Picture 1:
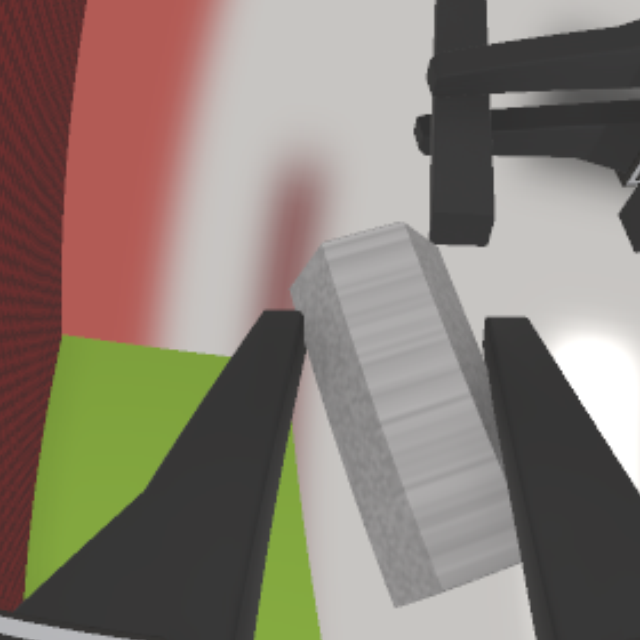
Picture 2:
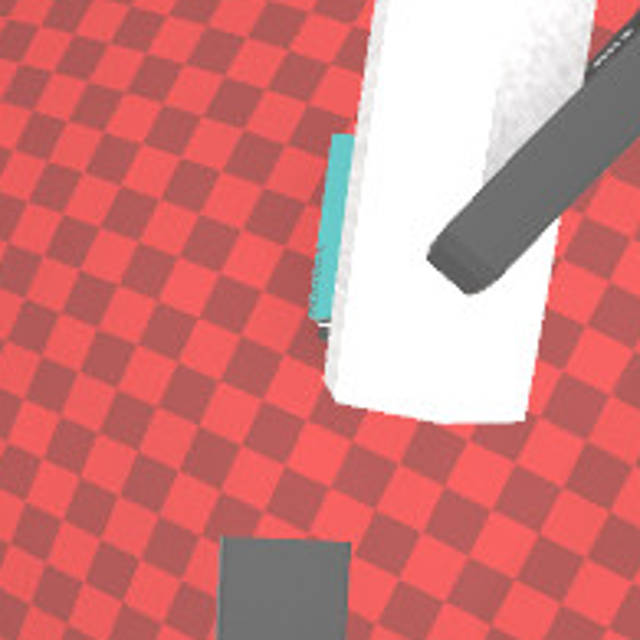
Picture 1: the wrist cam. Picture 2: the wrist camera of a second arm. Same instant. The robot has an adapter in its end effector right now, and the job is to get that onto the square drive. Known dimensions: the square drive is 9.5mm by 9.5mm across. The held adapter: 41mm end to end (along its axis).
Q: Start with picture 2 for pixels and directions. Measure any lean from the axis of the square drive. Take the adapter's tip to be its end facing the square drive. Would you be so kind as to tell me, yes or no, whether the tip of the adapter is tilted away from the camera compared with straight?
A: Yes
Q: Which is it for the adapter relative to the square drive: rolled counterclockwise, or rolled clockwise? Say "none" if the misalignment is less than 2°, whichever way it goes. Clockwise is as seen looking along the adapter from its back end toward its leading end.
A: none
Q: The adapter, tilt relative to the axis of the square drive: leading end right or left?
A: Left
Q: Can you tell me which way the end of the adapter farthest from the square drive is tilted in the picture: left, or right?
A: Right
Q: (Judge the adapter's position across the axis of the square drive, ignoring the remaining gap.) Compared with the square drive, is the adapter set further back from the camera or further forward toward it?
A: Further back
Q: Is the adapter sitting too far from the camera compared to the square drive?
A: Yes
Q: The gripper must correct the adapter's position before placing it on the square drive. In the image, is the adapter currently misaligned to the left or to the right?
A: To the right
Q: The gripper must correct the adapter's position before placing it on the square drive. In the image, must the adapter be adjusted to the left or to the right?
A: To the left
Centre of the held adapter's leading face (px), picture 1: [364, 265]
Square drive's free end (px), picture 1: [461, 230]
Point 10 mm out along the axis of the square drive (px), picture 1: [462, 288]
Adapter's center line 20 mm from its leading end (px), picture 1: [415, 409]
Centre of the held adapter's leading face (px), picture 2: [420, 400]
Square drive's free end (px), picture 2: [282, 539]
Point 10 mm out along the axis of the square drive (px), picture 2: [290, 411]
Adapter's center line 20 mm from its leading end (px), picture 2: [452, 191]
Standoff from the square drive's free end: 13.8 mm
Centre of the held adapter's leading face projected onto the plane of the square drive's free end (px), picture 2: [411, 546]
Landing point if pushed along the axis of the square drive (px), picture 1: [370, 176]
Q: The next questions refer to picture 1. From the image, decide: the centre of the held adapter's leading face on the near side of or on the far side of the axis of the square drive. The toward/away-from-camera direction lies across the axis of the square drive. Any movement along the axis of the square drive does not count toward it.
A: Near side
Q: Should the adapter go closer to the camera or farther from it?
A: Farther
